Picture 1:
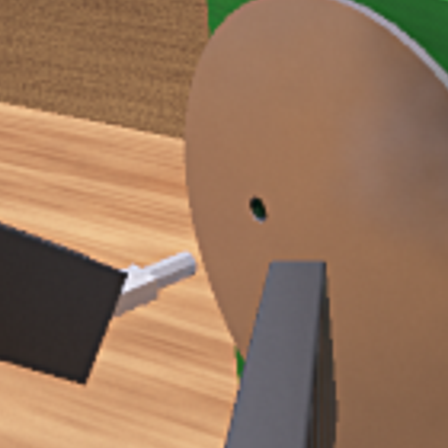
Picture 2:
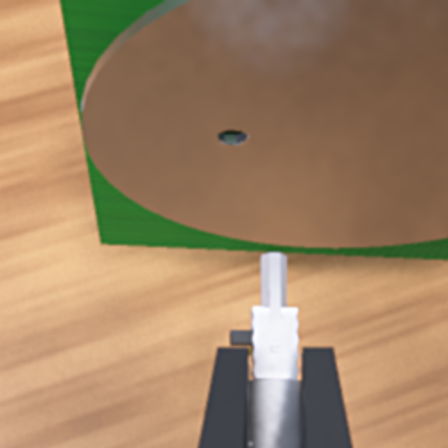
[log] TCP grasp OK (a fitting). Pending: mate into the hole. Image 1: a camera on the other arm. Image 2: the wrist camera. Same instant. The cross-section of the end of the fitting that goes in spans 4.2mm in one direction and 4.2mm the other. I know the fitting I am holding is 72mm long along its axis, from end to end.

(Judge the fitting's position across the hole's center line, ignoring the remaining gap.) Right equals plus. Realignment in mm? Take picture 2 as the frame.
-6.7 mm
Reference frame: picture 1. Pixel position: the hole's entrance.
(258, 209)
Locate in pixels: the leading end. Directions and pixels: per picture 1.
(190, 262)
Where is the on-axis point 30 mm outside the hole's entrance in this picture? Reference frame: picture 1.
(120, 265)
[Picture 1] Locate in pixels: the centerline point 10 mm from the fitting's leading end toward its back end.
(142, 283)
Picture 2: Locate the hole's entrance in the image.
(232, 137)
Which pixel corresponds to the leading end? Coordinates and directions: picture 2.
(273, 256)
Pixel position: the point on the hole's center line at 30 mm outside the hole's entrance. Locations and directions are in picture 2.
(233, 314)
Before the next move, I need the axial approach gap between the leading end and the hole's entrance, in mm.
19.9
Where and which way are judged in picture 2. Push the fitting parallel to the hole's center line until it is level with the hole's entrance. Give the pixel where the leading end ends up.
(272, 142)
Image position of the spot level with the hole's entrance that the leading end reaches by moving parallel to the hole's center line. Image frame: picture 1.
(280, 225)
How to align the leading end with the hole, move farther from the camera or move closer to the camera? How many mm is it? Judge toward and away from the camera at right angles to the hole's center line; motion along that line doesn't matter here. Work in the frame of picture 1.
5.4 mm farther
